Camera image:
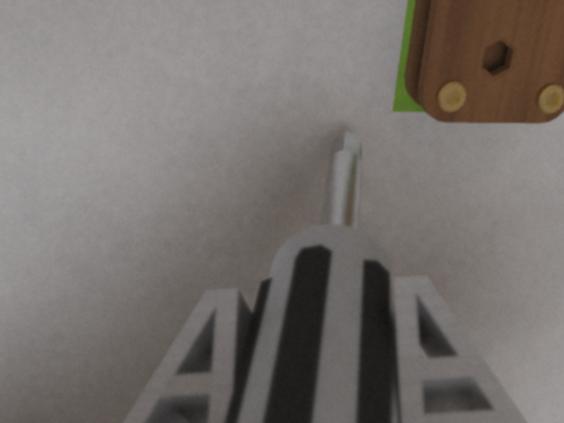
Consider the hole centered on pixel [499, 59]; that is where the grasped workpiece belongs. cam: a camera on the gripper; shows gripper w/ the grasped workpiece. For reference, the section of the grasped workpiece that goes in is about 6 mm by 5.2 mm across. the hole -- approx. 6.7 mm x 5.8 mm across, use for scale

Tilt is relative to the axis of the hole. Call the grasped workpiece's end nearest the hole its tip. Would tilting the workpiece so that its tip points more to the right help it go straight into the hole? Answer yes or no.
no

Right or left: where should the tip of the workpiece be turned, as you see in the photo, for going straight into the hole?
left

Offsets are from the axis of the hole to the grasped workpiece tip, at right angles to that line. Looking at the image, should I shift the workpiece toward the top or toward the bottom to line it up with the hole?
Shift it toward the top of the image.

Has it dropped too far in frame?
Yes

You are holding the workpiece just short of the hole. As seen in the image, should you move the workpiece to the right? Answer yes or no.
Yes

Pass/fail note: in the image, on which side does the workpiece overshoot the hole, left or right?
Left

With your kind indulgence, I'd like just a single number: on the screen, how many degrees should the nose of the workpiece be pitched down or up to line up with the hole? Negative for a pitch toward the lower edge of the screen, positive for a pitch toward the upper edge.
+3°

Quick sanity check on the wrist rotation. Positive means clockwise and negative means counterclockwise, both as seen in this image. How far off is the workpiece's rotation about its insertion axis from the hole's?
-12°
